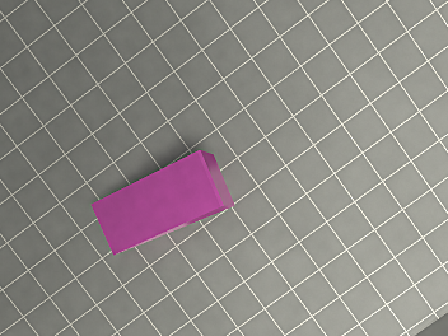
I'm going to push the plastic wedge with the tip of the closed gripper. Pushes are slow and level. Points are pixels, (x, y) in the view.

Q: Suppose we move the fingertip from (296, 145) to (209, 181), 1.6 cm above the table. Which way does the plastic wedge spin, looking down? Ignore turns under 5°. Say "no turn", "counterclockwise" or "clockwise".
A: no turn

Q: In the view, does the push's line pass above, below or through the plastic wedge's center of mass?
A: Through it

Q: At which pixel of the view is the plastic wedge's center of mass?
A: (174, 198)

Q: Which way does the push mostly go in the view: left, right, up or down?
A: left
